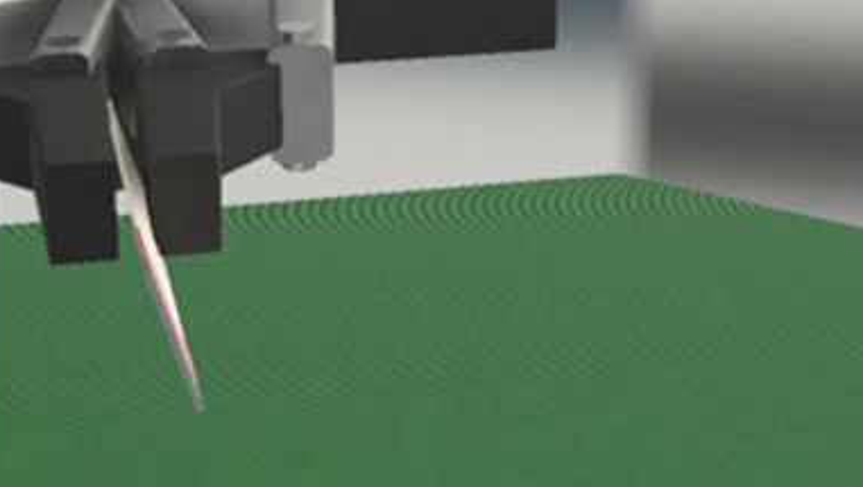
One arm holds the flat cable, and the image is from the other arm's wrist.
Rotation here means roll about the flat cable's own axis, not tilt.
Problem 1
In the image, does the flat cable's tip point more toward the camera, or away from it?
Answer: toward
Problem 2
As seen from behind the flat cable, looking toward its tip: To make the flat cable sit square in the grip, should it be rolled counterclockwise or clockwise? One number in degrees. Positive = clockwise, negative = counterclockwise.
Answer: -17
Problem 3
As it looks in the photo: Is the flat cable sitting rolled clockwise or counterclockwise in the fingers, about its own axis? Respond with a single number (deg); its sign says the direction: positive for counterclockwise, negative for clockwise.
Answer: 17
